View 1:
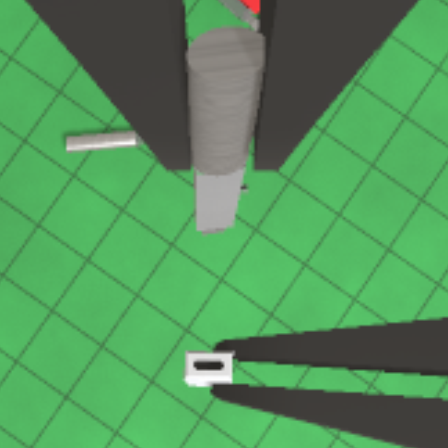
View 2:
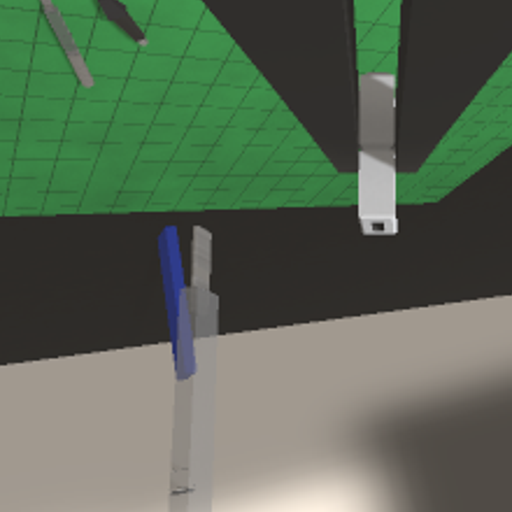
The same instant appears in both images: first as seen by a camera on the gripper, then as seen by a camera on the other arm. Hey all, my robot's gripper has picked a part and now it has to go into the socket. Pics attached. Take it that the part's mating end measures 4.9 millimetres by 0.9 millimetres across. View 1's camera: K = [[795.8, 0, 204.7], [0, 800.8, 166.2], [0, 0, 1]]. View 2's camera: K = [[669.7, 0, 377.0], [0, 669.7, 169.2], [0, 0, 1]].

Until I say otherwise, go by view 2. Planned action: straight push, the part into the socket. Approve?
Not yet. Swing the part's tail end 3 deg to the left and 2 deg further from the camera, pivoting on its tip. Turn it 10 deg clockwise, as seen from its tail end. Move the part 26.0 mm to the right and 4.5 mm nearer to the camera. Then guide it straight in.
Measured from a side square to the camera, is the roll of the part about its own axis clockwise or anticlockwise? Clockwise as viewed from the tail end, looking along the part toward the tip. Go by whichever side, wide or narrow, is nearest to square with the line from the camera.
Anticlockwise
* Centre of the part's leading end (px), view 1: (213, 231)
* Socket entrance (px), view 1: (208, 365)
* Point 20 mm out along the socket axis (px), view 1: (206, 354)
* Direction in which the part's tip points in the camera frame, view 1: [-0.01, 0.26, 0.96]
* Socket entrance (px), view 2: (378, 227)
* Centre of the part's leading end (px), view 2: (202, 229)
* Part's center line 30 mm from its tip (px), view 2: (193, 445)
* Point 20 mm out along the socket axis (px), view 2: (378, 366)
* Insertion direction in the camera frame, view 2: [0.00, -0.94, 0.34]
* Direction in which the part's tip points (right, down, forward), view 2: [-0.06, -0.93, 0.37]
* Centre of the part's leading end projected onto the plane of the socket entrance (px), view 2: (202, 228)
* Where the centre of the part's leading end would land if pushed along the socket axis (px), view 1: (213, 231)
